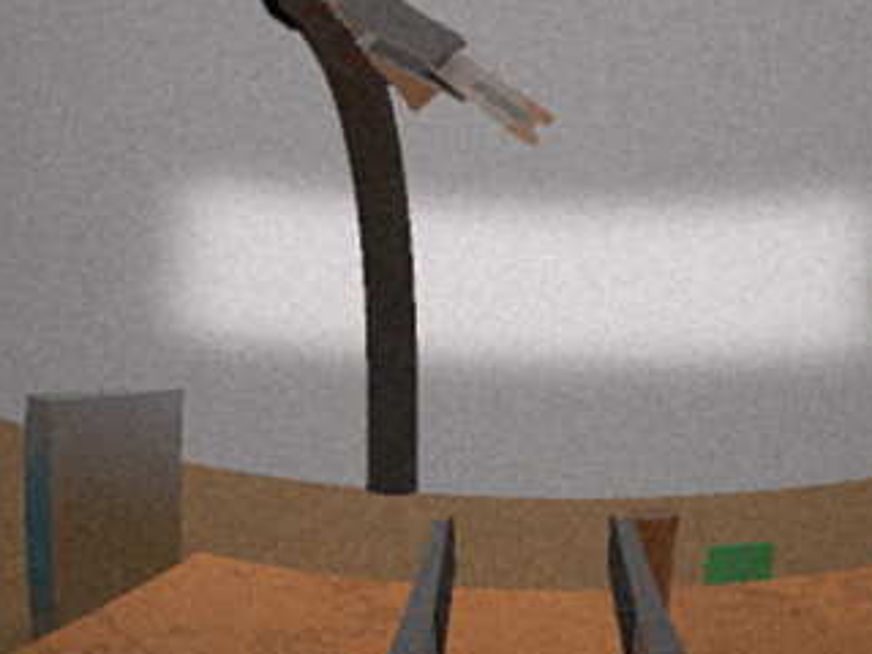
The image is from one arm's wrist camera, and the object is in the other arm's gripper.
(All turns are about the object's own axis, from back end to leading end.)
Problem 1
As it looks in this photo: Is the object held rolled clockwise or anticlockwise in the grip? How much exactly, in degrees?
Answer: Anticlockwise, 17.5 degrees
